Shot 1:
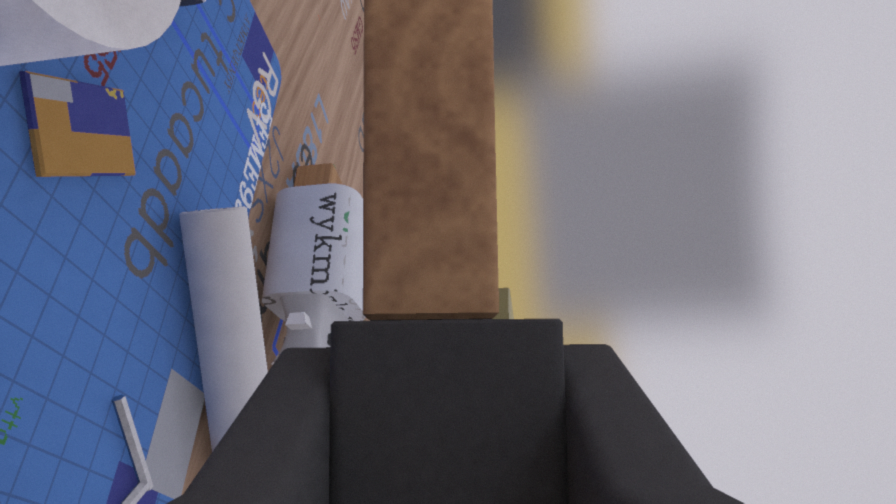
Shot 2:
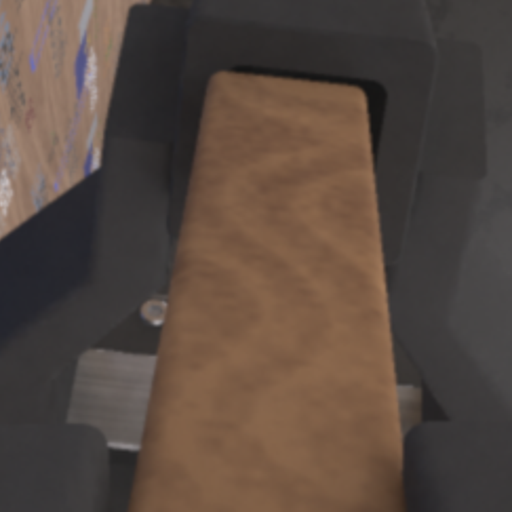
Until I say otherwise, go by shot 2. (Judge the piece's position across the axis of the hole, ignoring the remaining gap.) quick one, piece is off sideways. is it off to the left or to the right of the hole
to the left
